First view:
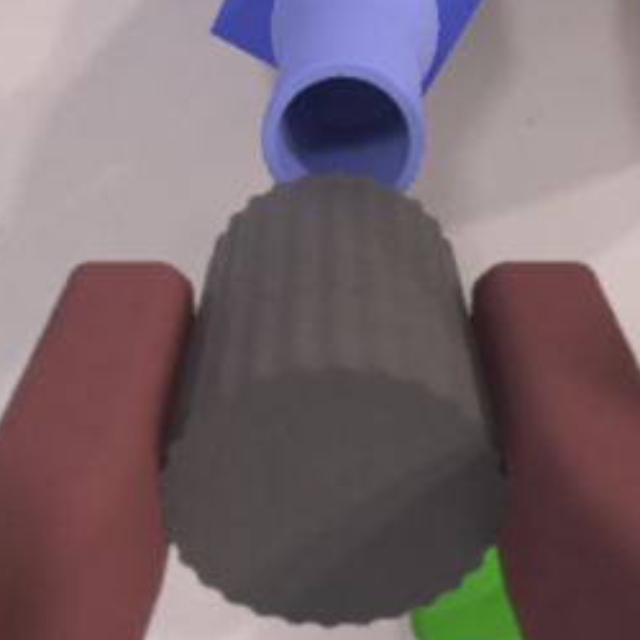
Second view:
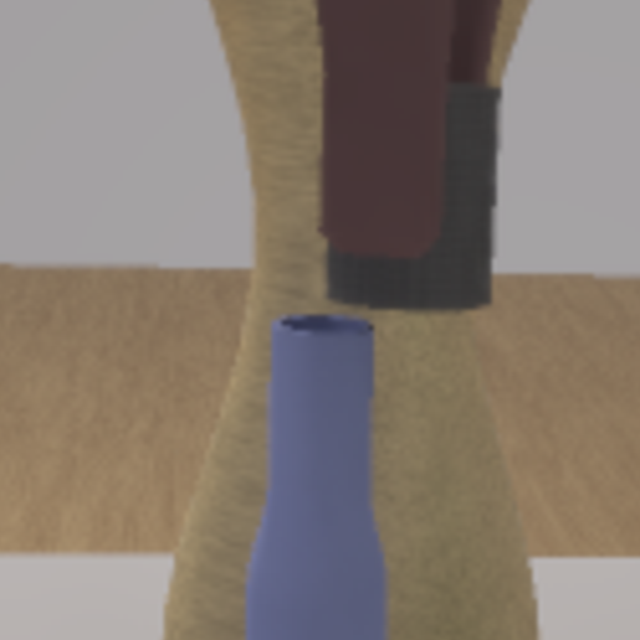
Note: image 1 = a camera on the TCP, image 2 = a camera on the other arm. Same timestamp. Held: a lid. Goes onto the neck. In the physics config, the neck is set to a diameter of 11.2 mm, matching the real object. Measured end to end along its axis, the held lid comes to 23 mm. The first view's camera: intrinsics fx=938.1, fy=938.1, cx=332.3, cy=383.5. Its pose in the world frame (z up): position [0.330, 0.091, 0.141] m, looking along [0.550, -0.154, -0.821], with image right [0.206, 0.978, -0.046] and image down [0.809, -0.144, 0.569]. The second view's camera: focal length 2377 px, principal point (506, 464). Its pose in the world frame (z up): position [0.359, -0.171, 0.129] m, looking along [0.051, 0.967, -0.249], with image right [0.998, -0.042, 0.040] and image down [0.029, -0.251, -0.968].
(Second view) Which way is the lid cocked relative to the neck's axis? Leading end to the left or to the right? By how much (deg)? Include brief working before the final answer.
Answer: Leading end at (407, 299)
10 mm back along its center line: (411, 205)
If it were straight, that would be at (410, 206)
The difference has a component of 1.1 px to the right
At about 9.39 px/mm, that's 1.1 / 9.39 = 0.1 mm
Its rear end leans asin(0.1 / 10) = 1° that way, so its leading end points to the left
So: left, 1°
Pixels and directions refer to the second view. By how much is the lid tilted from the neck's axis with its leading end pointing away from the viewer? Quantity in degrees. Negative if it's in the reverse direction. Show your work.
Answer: If it were straight, the lid would be seen about 79° from end-on
It's seen about 82° from end-on
Its rear end leans 82 - 79 = 3° away from the viewer, so its leading end points toward the viewer
So: -3
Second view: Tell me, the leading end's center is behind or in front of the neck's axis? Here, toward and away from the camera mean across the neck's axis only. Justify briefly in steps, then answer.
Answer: The second view: leading end at (407, 299), neck at (322, 323)
The first view: leading end at (332, 290), neck at (342, 144)
Let g be the gap along the axis, d the offset away from the second view's camera, and s the offset to the right in the second view
s ≈ 9.1 mm
In the second view it looks 2.9 mm out along the axis: 0.98 g + 0.19 d = 2.9
In the first view it looks 0.3 mm across the axis (right is positive): 0.95 d + 0.31 s = 0.3
Solving: g = 3.5 mm, d = -2.7 mm
So: in front
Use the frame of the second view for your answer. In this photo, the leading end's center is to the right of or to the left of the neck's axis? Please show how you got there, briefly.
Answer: Leading end at (407, 299), neck at (322, 323)
Gap along the axis ≈ 3.4 mm
Pushed straight on, it lands at (406, 331)
Its miss has a component of 84.2 px to the right
Scale that way ≈ 9.25 px/mm
Offset = 84.2 / 9.25 = 9.1 mm
So: right
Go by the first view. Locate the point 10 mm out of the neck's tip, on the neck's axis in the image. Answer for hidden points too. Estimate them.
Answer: (336, 204)
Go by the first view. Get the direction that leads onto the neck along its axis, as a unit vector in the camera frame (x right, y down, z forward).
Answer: [0.05, -0.57, 0.82]
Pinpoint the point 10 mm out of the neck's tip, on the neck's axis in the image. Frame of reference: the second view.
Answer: (324, 232)
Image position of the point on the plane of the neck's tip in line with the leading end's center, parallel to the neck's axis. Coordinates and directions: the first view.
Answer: (334, 267)
